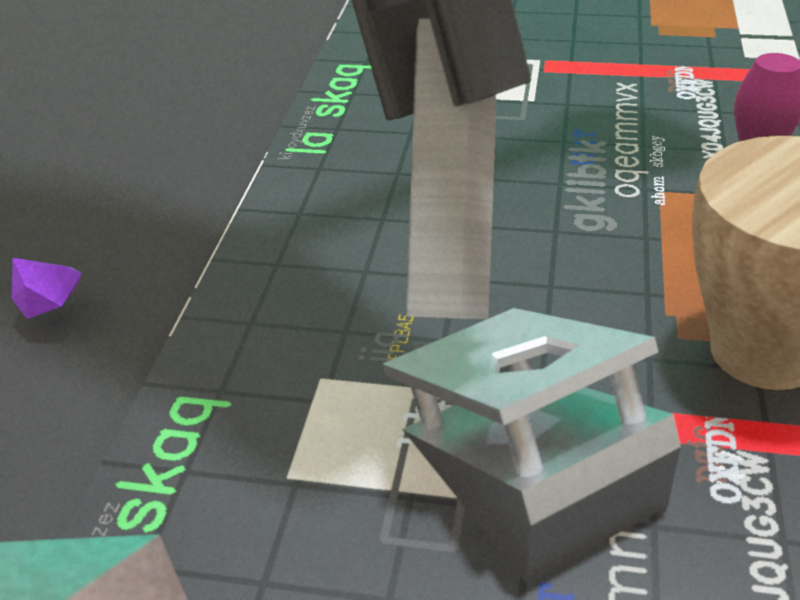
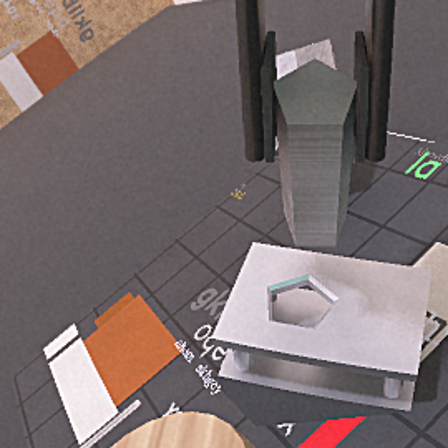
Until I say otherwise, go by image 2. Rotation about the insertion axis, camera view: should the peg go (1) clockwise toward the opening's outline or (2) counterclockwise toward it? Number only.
1

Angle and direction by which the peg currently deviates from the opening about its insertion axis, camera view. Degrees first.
13° counterclockwise

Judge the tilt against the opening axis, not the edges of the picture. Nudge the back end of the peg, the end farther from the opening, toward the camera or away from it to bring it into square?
Away from it

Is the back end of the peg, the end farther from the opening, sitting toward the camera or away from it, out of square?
Toward the camera

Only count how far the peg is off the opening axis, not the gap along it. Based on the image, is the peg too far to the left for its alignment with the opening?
No

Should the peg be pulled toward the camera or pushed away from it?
pulled

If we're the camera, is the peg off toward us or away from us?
away from us

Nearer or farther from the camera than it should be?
farther
